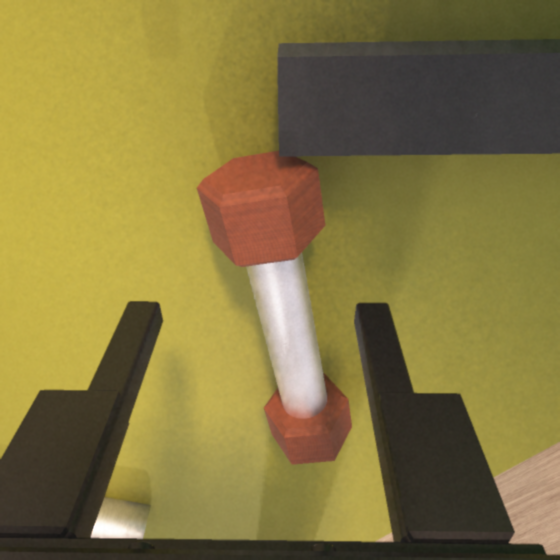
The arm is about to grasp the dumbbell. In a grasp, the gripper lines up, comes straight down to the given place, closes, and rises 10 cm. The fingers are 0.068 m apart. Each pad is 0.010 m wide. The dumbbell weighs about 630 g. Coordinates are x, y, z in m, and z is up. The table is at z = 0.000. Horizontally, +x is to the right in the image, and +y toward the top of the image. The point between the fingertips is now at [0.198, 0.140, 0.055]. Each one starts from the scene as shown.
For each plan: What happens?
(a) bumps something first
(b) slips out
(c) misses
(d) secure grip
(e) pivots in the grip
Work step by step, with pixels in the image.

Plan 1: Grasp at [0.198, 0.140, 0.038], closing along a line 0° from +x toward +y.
Open fingertips: [172, 282] and [349, 283]
Their height above the table: 0.038 m
Way in: clear.
Between the pads: nothing. They close 0.003 m to the side of it.
Answer: c

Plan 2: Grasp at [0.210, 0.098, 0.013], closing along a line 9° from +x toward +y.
Open fingertips: [220, 329] and [360, 314]
Their height above the table: 0.013 m
Way in: clear.
The fingers overlap it by 0.019 m from their tips.
Width at the pads: 0.023 m
Once gripped, the pads press on it head-on.
Weight: about 630 g
Center of mass: [289, 330], 0.000 m horizontally from the middle of where it's gripped
The pads can hold that.
Answer: d
